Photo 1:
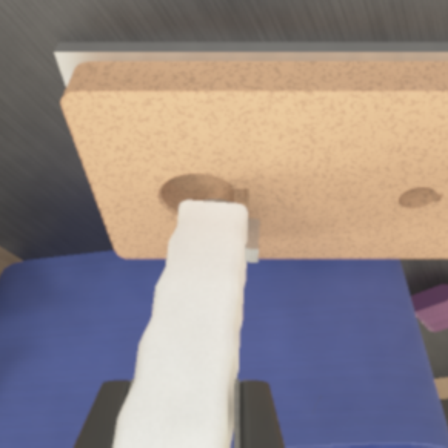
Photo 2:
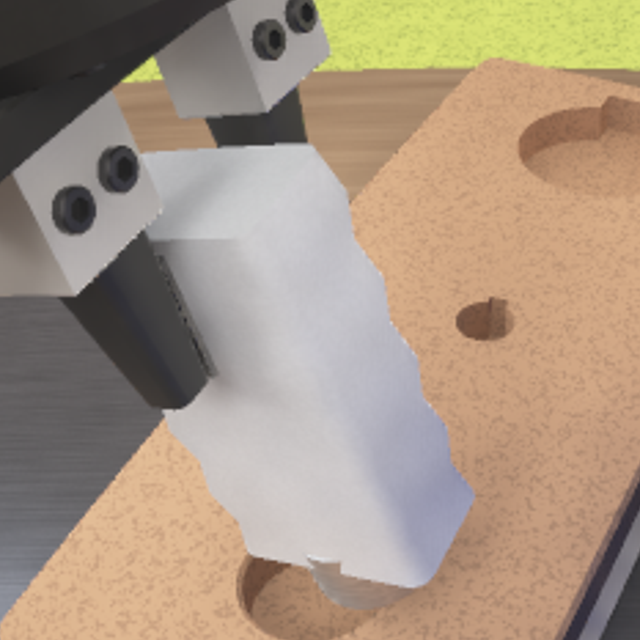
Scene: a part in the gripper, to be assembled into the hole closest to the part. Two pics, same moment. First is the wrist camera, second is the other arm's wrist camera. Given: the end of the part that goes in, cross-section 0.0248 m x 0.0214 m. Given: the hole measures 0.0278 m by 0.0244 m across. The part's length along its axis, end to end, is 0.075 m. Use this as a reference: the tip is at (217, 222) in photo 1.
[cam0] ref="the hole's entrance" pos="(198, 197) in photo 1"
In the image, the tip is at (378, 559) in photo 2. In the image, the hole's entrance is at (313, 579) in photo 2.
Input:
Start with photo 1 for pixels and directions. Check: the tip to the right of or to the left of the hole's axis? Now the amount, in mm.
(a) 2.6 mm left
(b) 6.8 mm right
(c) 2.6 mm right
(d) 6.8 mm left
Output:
b

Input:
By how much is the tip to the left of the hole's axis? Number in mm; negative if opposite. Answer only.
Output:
-6.8

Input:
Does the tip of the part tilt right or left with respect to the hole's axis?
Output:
Right

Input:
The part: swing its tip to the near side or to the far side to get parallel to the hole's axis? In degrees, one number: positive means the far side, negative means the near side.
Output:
-14

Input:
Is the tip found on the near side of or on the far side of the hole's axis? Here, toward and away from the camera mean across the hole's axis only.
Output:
Far side

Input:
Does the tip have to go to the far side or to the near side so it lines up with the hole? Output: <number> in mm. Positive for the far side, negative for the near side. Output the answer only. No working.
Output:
-9.0
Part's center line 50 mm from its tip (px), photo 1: (191, 374)
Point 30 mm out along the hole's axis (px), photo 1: (191, 290)
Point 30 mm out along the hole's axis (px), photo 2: (291, 457)
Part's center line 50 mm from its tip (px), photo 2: (258, 336)
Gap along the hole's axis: 3.1 mm
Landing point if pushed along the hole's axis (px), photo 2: (379, 571)
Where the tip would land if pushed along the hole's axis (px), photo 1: (217, 213)
